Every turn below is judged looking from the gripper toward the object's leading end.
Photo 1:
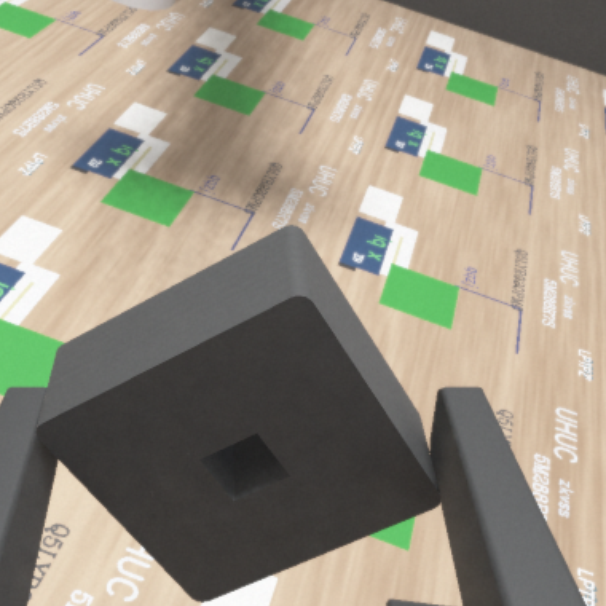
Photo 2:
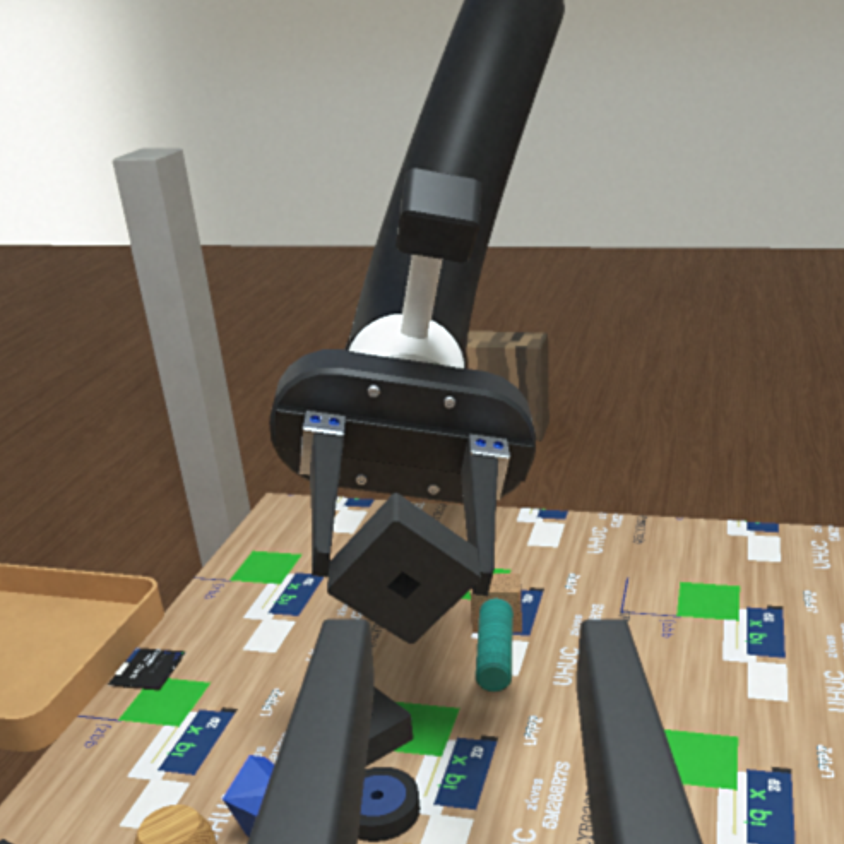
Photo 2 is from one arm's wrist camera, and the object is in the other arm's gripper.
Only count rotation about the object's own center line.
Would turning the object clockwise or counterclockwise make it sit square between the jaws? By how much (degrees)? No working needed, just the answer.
31° clockwise
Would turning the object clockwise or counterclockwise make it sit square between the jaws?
Clockwise
